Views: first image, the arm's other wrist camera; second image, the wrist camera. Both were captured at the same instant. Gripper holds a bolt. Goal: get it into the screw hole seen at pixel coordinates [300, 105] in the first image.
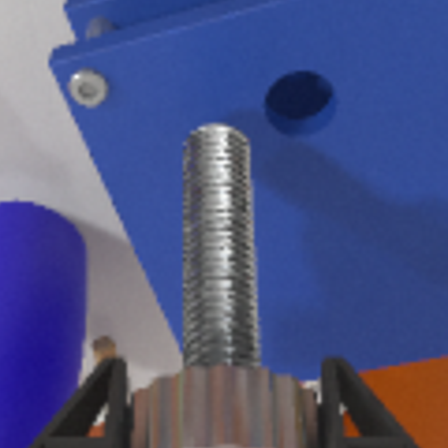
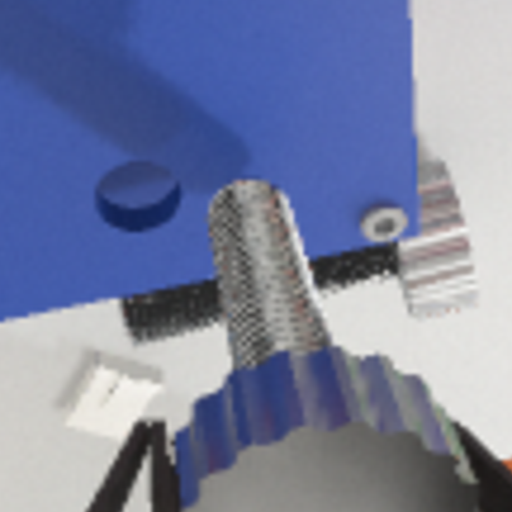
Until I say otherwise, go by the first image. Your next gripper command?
Swing the bolt's rear end 11° to the near side, pivoting on its tip. Shift the bolt 15 mm right and 2 mm to the near side. Then push it straight in.
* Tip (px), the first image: (216, 147)
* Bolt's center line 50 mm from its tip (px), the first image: (222, 392)
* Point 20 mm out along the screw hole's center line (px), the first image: (307, 169)
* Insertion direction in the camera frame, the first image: [0.00, -0.74, 0.67]
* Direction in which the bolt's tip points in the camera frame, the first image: [-0.02, -0.85, 0.52]
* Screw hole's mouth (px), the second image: (137, 197)
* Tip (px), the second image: (247, 214)
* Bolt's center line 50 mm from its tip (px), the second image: (301, 435)
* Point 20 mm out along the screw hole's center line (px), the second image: (144, 287)
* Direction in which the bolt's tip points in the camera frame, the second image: [0.02, -0.61, 0.79]
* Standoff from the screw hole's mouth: 8 mm
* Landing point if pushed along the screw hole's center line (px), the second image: (241, 178)
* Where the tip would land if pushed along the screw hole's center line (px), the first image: (216, 121)
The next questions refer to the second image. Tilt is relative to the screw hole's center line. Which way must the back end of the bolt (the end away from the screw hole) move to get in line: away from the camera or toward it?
Away from the camera
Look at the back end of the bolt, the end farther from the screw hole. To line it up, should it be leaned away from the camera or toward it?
Away
